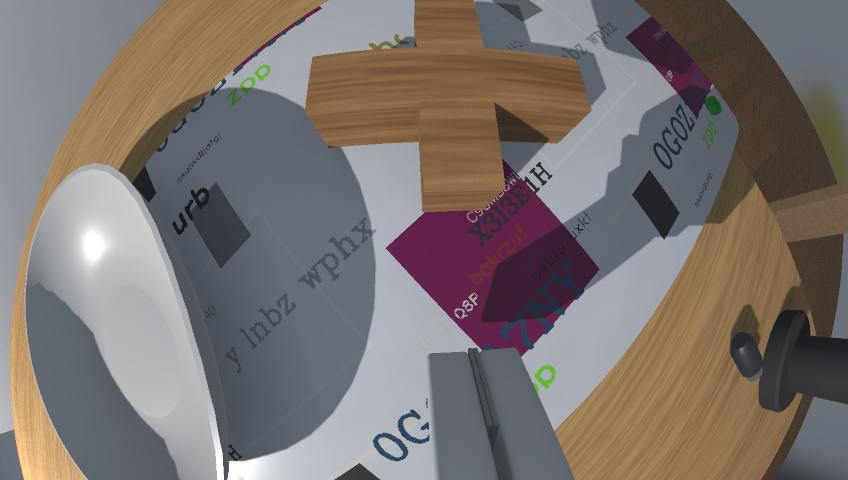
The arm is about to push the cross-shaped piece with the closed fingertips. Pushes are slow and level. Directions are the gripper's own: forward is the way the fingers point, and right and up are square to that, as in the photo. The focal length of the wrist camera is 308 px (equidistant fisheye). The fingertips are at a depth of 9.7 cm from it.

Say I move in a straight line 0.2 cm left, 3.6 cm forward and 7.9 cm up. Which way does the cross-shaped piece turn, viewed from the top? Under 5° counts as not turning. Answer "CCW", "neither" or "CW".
neither

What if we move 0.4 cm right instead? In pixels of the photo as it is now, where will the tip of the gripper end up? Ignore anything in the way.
(482, 367)
